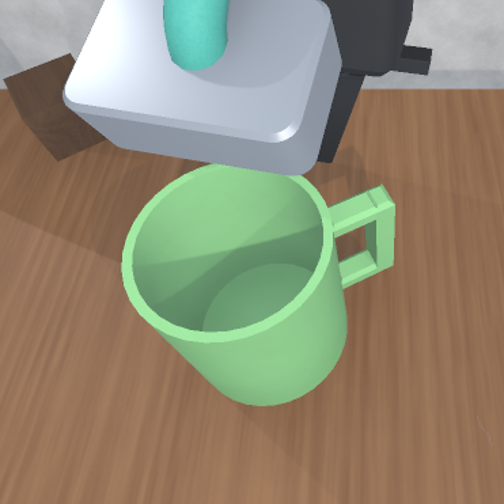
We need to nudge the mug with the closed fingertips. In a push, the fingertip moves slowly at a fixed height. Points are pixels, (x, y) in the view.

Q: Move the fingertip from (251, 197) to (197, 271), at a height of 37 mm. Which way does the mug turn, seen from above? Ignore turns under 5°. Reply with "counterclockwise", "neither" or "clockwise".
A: counterclockwise
